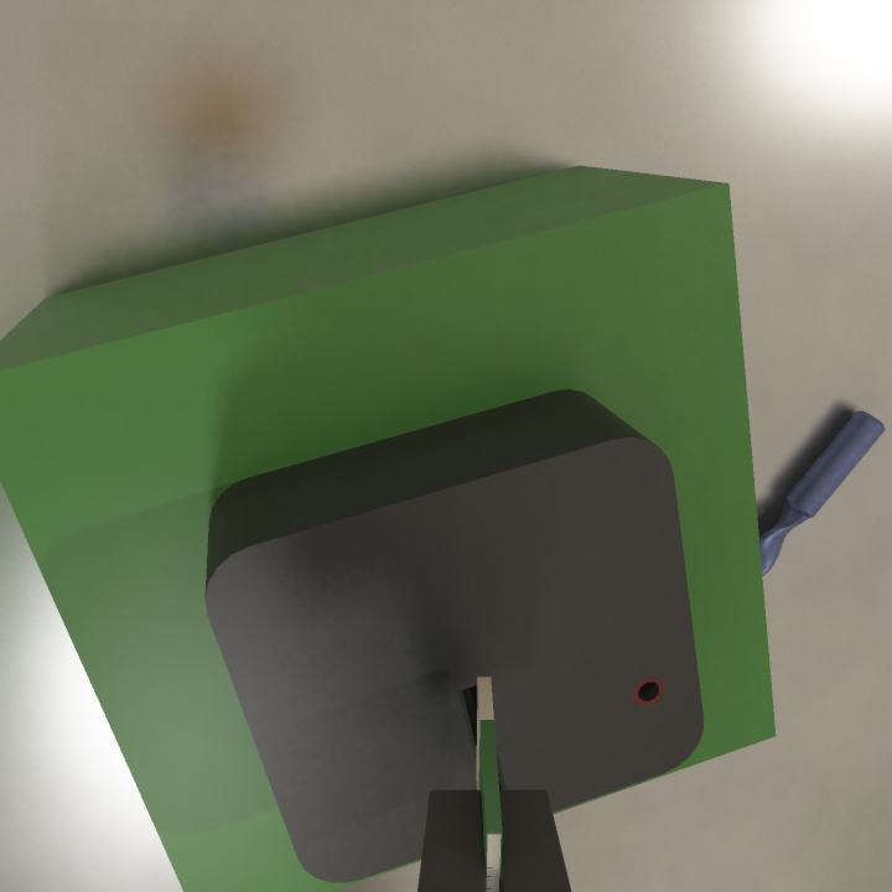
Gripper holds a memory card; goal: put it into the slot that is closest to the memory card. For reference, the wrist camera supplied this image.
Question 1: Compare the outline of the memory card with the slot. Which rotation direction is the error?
Clockwise

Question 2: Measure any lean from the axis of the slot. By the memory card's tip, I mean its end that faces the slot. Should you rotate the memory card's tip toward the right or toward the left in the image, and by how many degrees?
Toward the left, 13°

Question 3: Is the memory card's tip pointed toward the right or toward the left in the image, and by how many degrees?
Toward the right, 13°

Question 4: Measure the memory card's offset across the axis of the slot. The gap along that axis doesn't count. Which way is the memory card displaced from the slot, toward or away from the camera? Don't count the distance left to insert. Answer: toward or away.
toward

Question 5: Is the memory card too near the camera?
Yes

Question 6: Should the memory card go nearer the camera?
No
